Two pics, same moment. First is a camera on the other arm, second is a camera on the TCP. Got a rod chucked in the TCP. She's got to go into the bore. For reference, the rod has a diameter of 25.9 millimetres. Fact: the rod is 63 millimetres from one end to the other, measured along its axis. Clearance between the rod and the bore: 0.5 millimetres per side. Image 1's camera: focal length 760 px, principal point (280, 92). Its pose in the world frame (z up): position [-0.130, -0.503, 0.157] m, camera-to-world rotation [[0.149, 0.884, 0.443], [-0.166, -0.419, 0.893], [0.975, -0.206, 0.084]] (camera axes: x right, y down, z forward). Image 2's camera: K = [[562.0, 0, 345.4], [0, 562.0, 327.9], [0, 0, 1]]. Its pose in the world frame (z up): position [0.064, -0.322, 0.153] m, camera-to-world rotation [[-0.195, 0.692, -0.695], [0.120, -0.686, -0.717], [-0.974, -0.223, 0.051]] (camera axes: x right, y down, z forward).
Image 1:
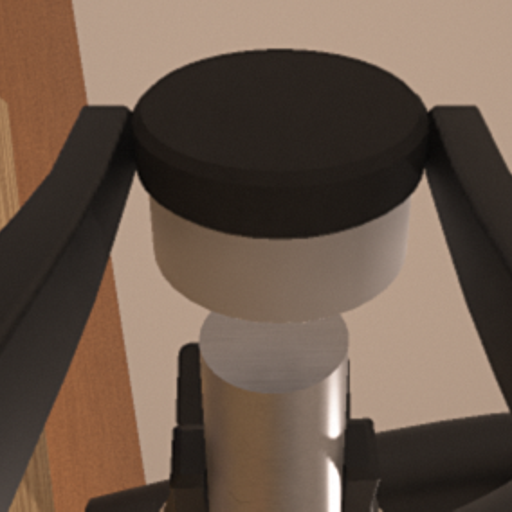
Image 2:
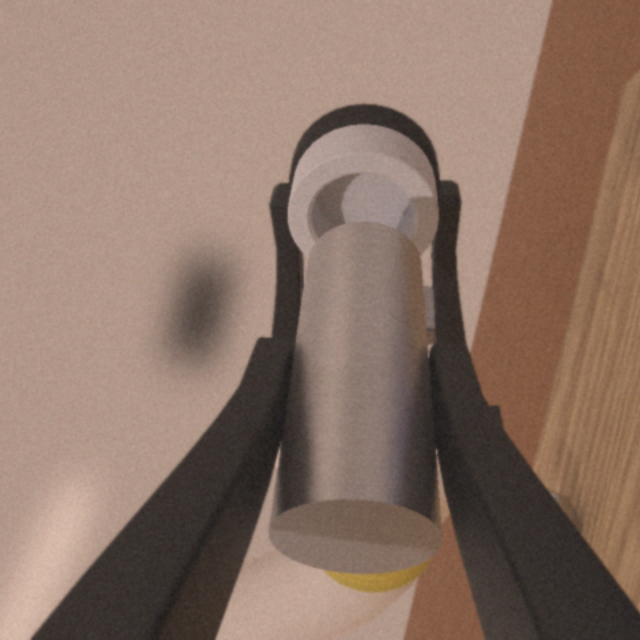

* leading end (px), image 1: (274, 335)
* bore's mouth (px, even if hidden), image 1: (280, 237)
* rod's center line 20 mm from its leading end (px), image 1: (274, 418)
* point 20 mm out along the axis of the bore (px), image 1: (280, 335)
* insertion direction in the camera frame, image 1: [0.00, -0.91, -0.43]
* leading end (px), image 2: (364, 268)
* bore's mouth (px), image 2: (362, 221)
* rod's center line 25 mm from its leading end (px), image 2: (361, 351)
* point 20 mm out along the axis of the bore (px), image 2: (360, 271)
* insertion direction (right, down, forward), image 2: [0.05, -0.72, 0.69]
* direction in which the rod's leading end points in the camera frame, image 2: [0.05, -0.72, 0.69]
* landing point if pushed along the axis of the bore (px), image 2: (366, 210)
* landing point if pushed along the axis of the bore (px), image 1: (273, 225)
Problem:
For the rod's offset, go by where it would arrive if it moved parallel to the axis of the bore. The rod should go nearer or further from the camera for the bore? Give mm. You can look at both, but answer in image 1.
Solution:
Nearer, 3 mm.
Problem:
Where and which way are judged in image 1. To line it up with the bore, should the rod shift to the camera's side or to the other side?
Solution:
the camera's side
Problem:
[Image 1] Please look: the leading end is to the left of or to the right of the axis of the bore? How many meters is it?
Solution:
0.001 m left
